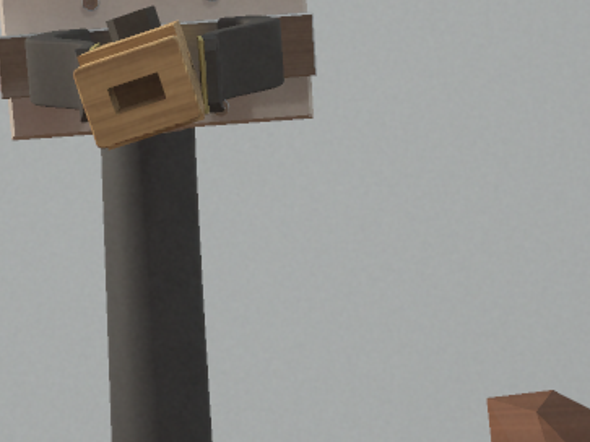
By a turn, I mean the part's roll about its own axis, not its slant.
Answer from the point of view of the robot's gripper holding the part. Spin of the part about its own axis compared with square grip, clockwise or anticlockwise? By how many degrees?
clockwise, 14 degrees
